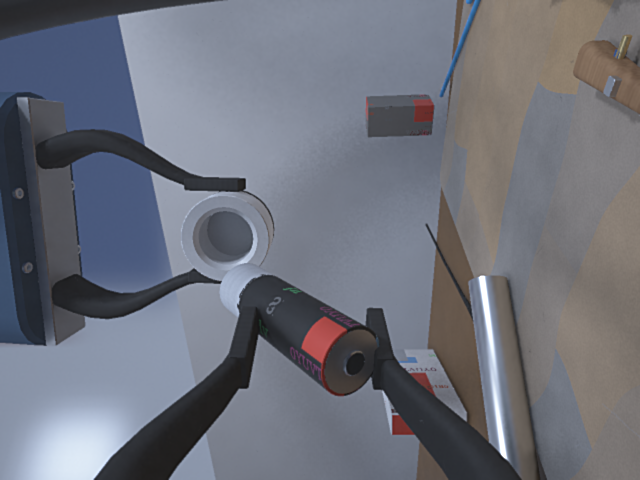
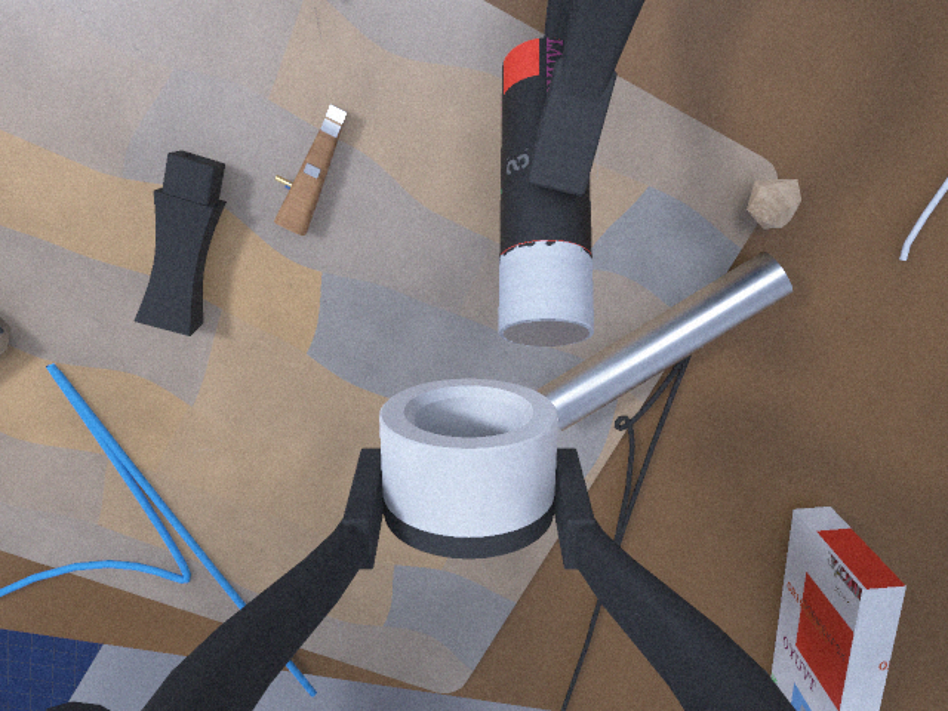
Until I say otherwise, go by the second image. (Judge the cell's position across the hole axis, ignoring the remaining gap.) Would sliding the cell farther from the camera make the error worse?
Yes
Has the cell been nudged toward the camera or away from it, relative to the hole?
Away from it
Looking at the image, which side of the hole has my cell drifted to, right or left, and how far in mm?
Right, 16.4 mm
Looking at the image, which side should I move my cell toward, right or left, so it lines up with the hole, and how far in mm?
Left, 16.4 mm
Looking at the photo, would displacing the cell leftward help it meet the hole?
Yes
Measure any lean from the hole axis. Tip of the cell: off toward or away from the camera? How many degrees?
Toward, 34°
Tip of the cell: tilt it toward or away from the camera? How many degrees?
Away, 34°
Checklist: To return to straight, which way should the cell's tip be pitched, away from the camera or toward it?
The tip should be pitched 34° away from the camera.
